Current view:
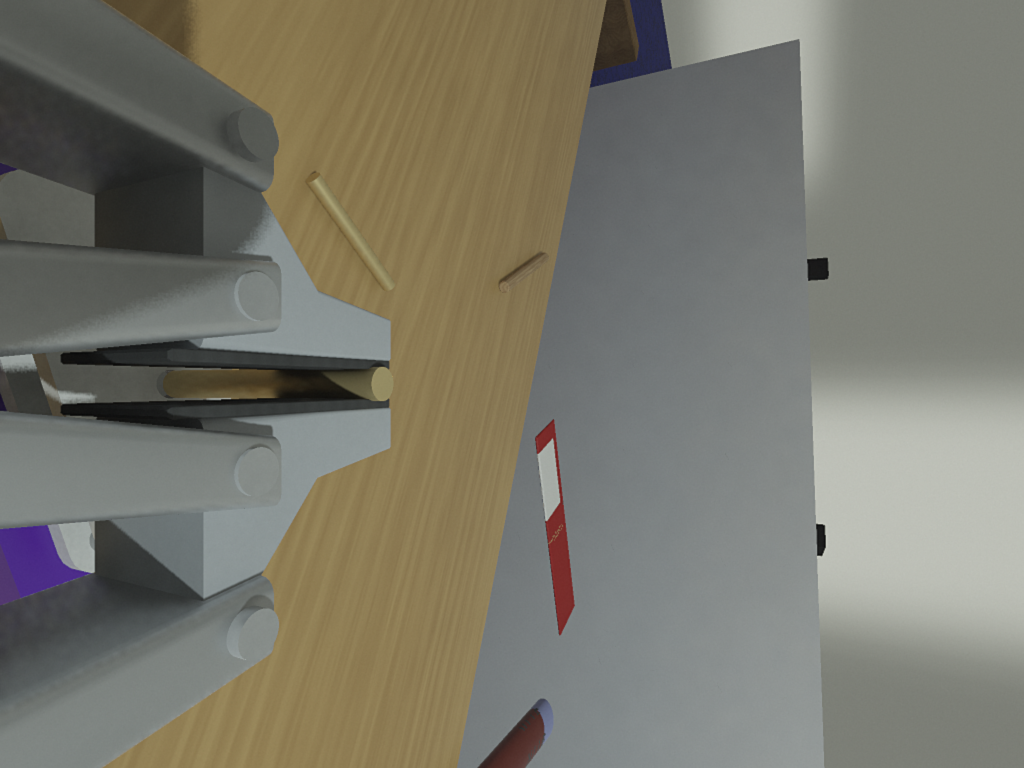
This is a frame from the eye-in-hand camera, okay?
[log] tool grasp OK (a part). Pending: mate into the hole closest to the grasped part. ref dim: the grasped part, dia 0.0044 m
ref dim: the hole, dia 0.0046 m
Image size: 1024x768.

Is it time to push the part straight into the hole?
Yes. It's lined up and straight, so guide it straight in.
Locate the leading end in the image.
(176, 384)
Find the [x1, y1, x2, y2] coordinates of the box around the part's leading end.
[162, 370, 189, 397]
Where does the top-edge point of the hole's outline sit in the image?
(170, 369)
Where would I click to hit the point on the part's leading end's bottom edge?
(176, 397)
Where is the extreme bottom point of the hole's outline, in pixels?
(170, 398)
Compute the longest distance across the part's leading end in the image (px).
27
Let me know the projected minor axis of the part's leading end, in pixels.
27
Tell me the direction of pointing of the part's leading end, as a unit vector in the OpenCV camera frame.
[-0.91, 0.00, 0.43]
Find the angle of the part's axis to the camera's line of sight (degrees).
34
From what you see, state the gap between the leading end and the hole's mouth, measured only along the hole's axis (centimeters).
0.12
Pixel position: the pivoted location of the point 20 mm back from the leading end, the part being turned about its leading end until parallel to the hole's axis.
(266, 384)
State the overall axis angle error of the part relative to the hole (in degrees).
0
